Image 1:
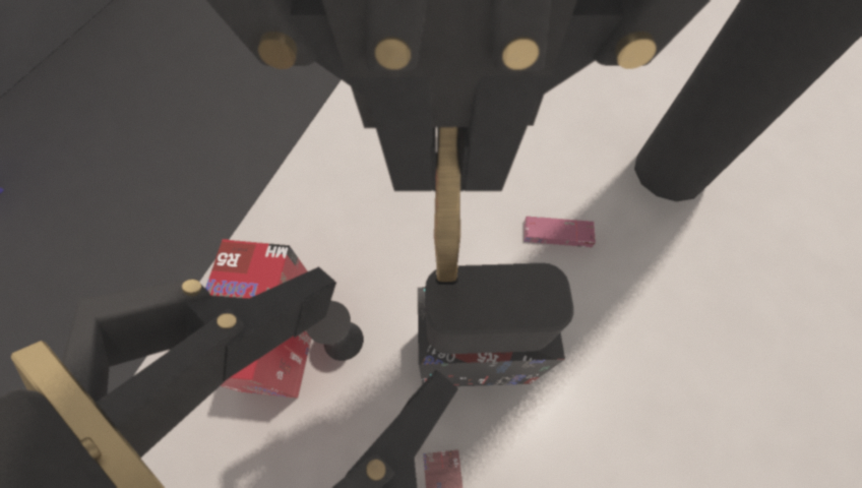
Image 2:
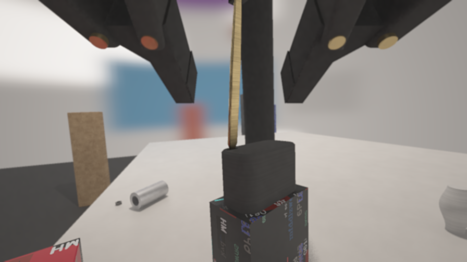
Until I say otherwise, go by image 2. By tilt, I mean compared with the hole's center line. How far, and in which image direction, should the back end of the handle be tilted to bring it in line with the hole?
4° to the left

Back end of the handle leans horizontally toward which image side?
Right

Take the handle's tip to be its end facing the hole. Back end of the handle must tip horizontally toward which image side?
Left

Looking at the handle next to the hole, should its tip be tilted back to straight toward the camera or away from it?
Its tip should be tilted back toward the camera.
